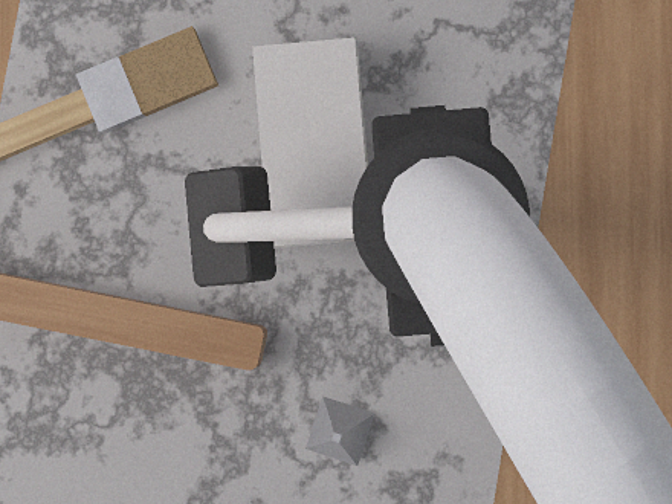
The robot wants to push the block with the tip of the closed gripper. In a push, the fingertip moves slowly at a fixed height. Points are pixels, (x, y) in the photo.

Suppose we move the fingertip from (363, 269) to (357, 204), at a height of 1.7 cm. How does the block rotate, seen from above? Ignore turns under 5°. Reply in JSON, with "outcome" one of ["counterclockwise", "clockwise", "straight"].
{"outcome": "counterclockwise"}
